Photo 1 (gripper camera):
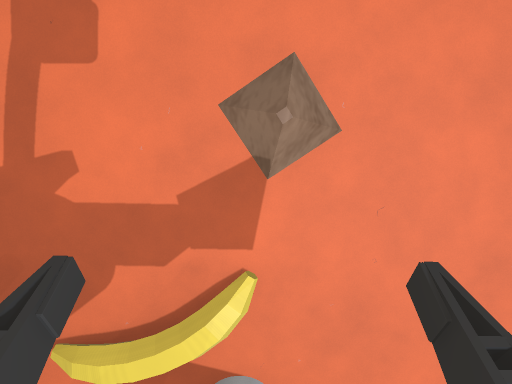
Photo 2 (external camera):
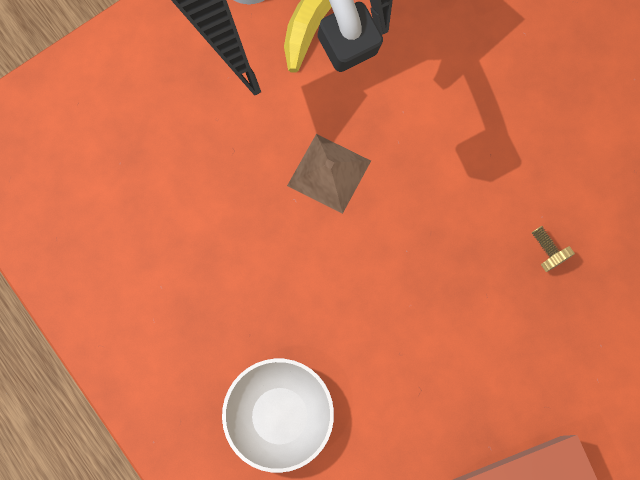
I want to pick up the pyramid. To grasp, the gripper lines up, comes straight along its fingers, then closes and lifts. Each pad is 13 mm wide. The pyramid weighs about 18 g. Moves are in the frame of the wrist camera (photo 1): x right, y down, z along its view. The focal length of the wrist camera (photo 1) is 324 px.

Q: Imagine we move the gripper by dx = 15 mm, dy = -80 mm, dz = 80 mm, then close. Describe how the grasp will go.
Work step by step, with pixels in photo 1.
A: Open fingertips: (184, 93) and (371, 98)
Their height above the table: 18 mm
Way in: clear.
The fingers overlap it by 11 mm from their tips.
They meet a corner or a slope.
That's too steep for friction to hold.
Answer: It slips out of the fingers as they lift.
